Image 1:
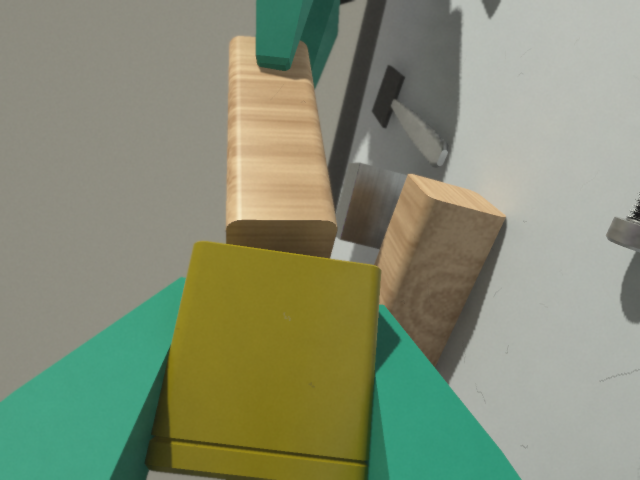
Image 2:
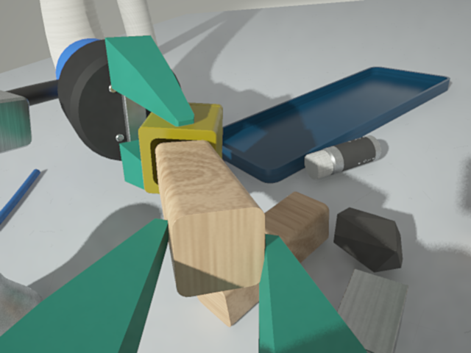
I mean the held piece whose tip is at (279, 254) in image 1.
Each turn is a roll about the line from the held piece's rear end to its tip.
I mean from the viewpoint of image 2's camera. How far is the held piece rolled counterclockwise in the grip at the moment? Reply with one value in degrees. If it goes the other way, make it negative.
9.1

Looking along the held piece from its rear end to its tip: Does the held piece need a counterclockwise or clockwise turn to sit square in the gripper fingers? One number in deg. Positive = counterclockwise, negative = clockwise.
-9.1

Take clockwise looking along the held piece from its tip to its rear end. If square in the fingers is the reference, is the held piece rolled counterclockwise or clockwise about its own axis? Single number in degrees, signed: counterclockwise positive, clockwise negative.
-9.1

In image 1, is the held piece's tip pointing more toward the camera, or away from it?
toward

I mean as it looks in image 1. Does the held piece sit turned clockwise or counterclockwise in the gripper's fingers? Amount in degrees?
9.1° clockwise
